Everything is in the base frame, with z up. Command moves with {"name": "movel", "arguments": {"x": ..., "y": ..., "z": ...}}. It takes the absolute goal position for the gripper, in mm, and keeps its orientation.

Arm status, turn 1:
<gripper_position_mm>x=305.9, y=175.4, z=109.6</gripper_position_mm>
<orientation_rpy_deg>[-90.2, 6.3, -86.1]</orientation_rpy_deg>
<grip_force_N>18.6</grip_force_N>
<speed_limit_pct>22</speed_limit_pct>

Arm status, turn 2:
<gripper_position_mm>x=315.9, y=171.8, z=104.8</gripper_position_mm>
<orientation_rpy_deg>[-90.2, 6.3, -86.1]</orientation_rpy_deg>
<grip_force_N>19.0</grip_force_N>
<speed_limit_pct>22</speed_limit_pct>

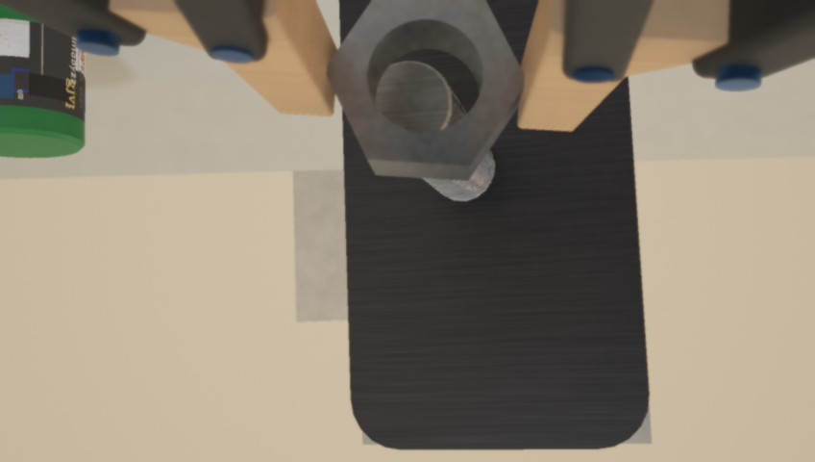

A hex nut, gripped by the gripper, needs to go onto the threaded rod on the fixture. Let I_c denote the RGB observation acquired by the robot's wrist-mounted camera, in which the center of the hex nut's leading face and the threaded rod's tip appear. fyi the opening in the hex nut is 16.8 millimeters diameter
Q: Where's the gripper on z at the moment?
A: 104.8
